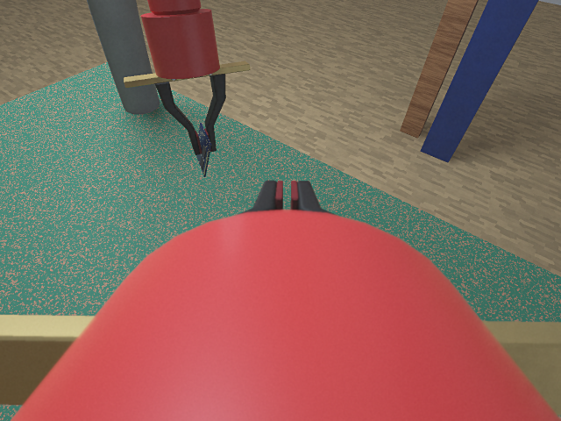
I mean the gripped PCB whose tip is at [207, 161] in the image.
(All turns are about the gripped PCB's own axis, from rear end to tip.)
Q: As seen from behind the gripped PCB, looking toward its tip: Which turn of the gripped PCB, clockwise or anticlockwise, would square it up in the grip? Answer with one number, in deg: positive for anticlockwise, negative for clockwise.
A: -19.9

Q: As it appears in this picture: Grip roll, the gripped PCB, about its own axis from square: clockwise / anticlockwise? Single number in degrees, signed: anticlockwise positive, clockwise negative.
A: -19.9

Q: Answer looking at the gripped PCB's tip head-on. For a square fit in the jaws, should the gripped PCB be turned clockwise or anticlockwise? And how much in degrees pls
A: 19.9° anticlockwise
